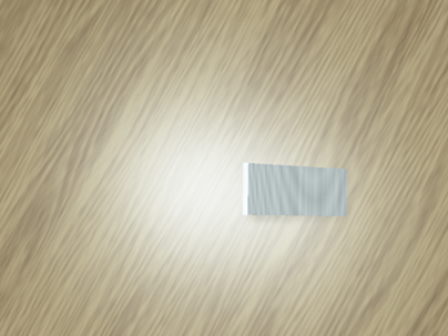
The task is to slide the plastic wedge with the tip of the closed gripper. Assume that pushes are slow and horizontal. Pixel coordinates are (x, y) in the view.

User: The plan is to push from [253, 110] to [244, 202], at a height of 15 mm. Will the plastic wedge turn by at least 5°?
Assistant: Yes.
